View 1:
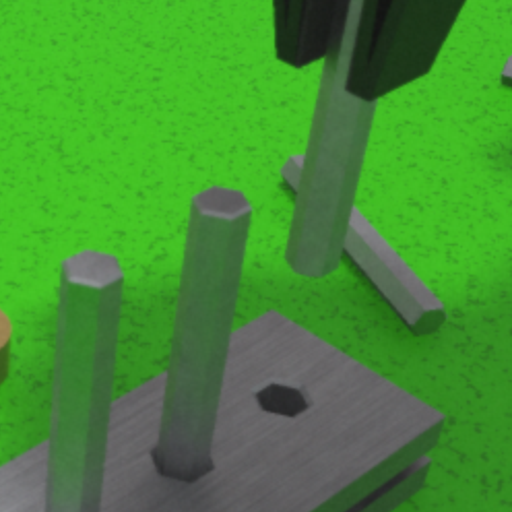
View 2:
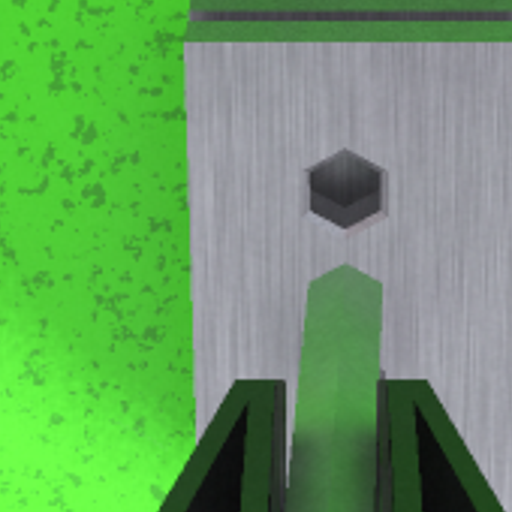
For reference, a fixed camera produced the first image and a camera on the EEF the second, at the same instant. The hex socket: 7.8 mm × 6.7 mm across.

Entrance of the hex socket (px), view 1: [282, 396]
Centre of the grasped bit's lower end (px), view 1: [310, 265]
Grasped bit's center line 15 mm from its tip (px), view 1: [332, 166]
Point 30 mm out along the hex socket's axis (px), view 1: [318, 225]
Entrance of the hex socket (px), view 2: [345, 194]
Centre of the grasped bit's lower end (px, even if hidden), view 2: [345, 300]
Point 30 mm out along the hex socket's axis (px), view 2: [347, 336]
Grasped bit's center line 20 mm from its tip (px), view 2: [339, 397]
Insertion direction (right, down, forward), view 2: [0.00, -0.50, 0.87]
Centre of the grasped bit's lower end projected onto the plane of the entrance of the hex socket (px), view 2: [344, 193]
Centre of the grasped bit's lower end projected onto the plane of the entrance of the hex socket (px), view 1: [282, 395]

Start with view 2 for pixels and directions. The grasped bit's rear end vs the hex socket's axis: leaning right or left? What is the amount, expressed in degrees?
1.7° left

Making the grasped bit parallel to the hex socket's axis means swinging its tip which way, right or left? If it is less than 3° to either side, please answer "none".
none

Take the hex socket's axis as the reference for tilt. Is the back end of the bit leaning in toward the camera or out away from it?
toward

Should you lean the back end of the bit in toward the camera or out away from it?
away

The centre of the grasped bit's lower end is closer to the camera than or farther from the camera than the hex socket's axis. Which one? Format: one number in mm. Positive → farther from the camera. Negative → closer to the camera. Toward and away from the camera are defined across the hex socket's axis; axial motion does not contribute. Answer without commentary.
-0.2

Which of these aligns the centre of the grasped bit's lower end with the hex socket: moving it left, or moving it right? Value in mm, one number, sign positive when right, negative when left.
0.1

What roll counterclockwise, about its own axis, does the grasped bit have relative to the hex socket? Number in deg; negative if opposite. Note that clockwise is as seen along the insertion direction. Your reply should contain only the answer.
0.0
